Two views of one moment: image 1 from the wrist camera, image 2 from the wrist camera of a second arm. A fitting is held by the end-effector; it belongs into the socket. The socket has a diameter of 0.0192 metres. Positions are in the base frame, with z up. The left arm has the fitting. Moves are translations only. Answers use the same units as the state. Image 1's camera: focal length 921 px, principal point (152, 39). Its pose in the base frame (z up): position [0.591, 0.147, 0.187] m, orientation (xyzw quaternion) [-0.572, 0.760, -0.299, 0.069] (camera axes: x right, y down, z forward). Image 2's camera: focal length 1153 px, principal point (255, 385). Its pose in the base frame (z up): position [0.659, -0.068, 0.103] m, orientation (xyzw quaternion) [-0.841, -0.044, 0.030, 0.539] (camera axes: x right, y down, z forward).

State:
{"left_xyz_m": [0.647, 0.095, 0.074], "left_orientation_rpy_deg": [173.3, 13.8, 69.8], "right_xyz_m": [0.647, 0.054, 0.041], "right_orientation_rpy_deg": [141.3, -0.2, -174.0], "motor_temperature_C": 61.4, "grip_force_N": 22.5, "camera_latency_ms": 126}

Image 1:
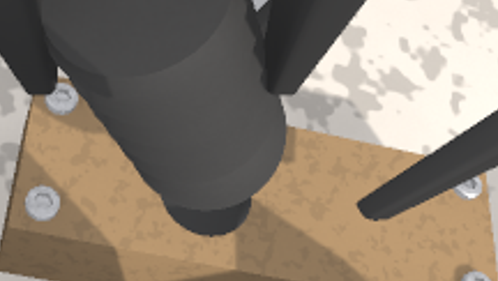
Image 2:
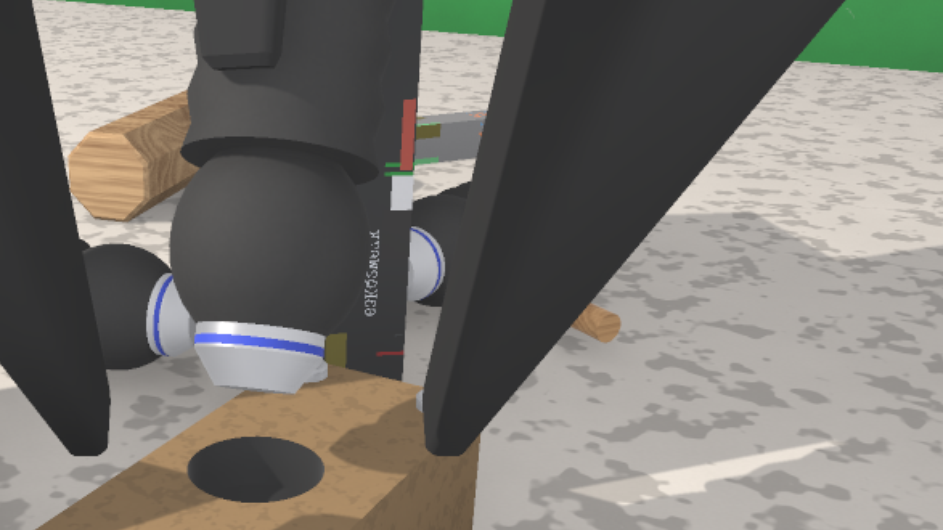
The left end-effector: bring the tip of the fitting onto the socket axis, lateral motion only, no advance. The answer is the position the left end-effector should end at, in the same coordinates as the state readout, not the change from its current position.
[0.647, 0.095, 0.074]
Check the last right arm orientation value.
[141.3, -0.2, -174.0]
